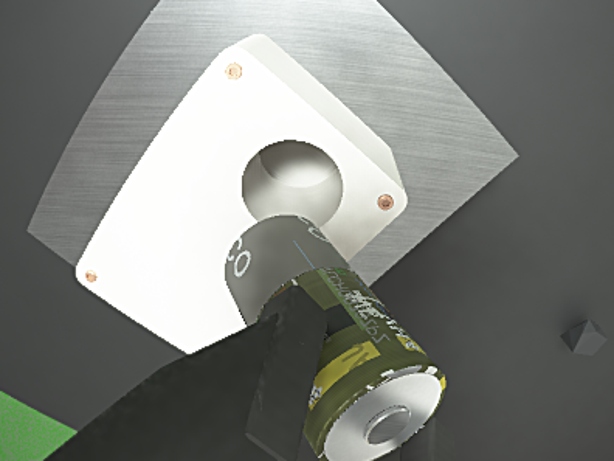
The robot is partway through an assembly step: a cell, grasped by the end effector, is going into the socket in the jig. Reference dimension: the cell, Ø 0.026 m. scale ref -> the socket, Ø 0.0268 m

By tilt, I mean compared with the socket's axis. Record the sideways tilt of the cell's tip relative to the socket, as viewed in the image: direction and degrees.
Left, 26°

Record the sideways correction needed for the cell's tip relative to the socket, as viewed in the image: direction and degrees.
Right, 26°

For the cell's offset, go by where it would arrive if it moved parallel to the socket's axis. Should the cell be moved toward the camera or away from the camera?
toward the camera

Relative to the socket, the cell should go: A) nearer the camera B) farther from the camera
A

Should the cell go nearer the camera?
Yes
